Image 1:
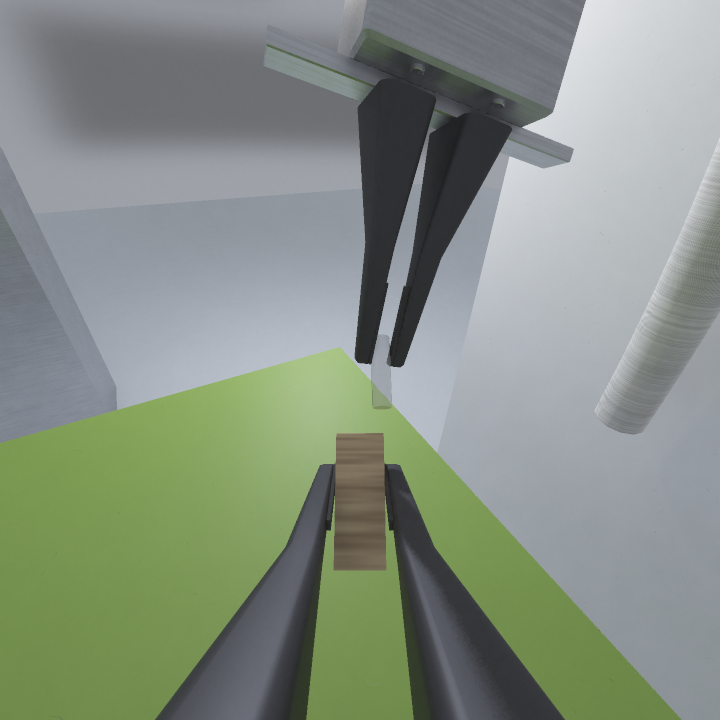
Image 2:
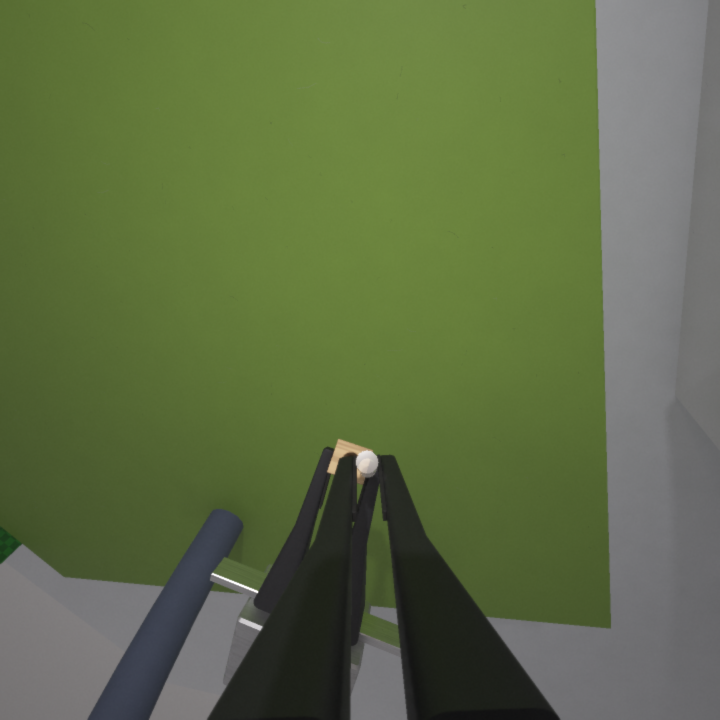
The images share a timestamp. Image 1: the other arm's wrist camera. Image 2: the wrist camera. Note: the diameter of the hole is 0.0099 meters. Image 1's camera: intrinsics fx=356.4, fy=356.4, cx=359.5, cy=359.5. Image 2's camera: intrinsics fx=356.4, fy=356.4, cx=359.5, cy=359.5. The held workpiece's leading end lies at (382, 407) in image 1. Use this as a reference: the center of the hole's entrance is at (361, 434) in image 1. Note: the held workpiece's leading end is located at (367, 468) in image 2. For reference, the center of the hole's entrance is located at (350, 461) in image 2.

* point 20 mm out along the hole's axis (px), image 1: (360, 391)
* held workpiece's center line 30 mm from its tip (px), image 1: (380, 346)
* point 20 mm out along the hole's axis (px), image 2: (349, 458)
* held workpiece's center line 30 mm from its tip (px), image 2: (367, 462)
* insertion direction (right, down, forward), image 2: [0.02, 0.34, 0.94]
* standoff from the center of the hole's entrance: 12 mm
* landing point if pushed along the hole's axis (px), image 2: (367, 469)
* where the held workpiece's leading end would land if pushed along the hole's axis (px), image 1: (382, 434)

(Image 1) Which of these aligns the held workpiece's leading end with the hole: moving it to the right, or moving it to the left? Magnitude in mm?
left, 10 mm

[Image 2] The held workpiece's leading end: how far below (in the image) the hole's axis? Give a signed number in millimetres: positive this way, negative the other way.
4

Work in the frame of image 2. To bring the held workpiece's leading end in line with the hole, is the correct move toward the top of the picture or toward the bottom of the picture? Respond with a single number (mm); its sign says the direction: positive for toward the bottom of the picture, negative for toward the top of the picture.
-4
